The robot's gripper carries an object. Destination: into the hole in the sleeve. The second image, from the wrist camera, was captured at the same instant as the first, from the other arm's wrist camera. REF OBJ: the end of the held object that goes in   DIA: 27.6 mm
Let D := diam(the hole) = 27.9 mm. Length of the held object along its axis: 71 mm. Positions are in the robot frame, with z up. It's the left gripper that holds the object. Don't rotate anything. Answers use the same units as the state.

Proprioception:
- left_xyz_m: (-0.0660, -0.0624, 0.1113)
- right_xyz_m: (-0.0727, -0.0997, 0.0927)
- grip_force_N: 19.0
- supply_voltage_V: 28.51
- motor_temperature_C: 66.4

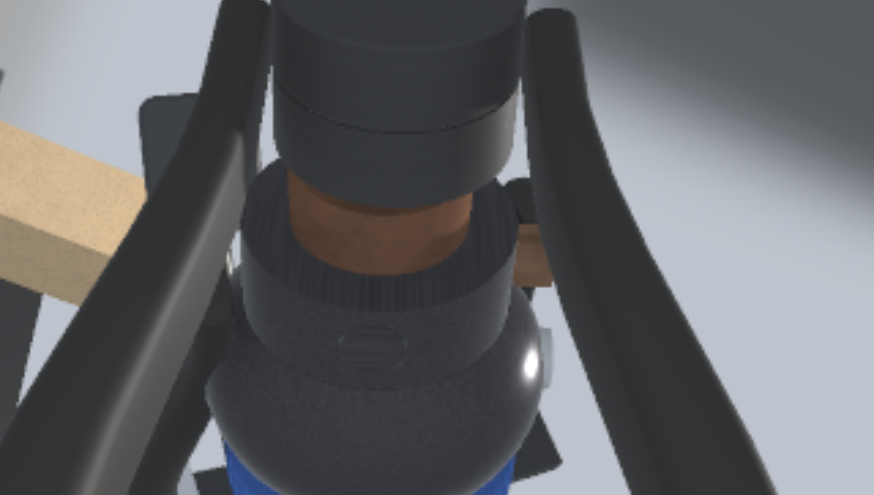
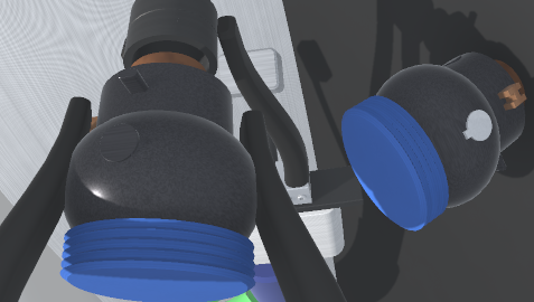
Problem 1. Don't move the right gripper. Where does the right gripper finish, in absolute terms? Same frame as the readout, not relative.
(-0.0727, -0.0997, 0.0927)
